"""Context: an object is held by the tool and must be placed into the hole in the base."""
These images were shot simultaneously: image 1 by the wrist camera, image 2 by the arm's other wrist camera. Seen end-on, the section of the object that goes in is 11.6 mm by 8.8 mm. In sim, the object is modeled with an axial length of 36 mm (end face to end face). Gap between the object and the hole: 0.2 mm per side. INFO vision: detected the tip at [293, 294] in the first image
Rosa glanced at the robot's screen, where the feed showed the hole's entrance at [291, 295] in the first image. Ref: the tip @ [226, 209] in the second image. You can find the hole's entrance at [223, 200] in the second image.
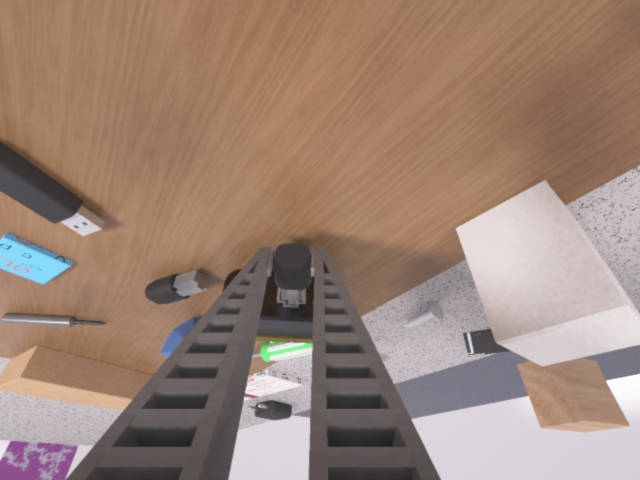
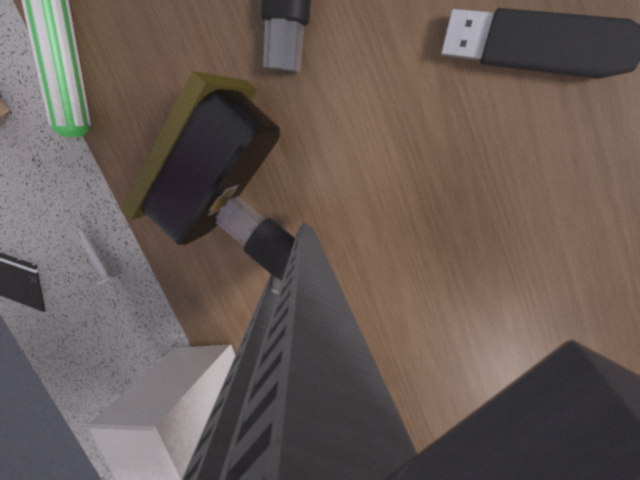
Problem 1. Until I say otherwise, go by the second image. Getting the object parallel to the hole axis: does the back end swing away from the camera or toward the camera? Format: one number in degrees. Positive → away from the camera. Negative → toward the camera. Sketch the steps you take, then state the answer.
If it were straight, the object would be seen about 75° from end-on
It's seen about 72° from end-on
Its back end leans 75 - 72 = 3° toward the camera, so its tip points away from the camera
Answer: 3
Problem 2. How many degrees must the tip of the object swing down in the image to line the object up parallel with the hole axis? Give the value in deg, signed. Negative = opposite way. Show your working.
Tip at [226, 209]
20 mm back along its center line: [266, 242]
If it were straight, that would be at [264, 244]
The difference has a component of 3.0 px up in the image
At about 2.64 px/mm, that's 3.0 / 2.64 = 1.1 mm
Its back end leans asin(1.1 / 20) = 3° that way, so its tip points down in the image
Answer: -3
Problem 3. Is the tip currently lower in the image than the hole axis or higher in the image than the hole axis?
Lower
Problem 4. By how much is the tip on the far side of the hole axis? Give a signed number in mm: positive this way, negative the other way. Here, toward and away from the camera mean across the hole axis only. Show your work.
The second image: tip at [226, 209], hole at [223, 200]
The first image: tip at [293, 294], hole at [291, 295]
Let g be the gap along the axis, d the offset away from the second image's camera, and s the offset downward in the second image
s ≈ 1.6 mm
In the second image it looks 3.2 mm out along the axis: 0.96 g + 0.27 d = 3.2
In the first image it looks 0.5 mm out along the axis: 0.48 g + 0.77 d - 0.43 s = 0.5
Solving: g = 3.5 mm, d = -0.6 mm
Answer: -0.6
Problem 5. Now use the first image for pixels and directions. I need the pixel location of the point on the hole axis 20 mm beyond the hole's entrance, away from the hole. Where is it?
[294, 273]
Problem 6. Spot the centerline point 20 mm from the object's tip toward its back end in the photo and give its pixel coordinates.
[293, 273]
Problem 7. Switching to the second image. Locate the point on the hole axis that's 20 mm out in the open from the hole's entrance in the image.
[261, 235]
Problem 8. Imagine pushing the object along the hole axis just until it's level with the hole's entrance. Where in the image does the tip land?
[220, 202]
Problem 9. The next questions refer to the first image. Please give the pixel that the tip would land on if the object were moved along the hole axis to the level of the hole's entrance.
[293, 297]
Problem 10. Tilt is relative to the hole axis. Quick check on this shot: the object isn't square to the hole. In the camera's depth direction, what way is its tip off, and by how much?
Away from the camera, 2°
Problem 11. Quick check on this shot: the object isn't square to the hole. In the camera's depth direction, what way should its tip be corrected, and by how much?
Toward the camera, 2°
